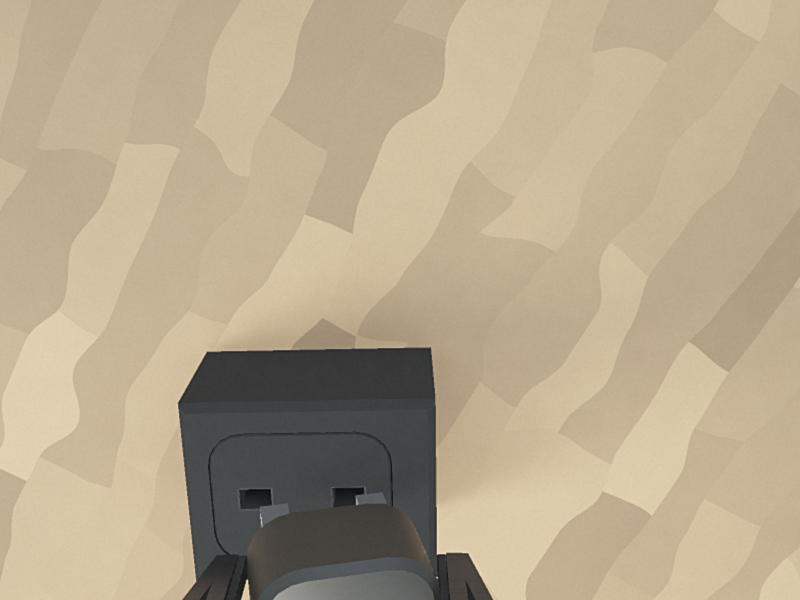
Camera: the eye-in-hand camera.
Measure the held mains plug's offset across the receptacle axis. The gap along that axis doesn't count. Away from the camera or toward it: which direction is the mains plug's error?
Toward the camera.
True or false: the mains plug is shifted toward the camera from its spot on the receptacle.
True
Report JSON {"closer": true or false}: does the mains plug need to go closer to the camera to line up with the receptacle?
{"closer": false}
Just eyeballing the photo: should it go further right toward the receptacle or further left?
It should go further left.
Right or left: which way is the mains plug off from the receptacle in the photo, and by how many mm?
Right, 4.9 mm
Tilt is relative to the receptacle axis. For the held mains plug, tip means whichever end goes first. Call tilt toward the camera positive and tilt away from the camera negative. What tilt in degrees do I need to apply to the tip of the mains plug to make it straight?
+2°
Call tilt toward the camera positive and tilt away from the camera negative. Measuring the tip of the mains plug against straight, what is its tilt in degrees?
-2°
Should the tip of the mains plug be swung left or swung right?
It should be swung right.
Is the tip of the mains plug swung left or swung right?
It's swung left.
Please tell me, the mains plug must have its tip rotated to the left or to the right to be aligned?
To the right.
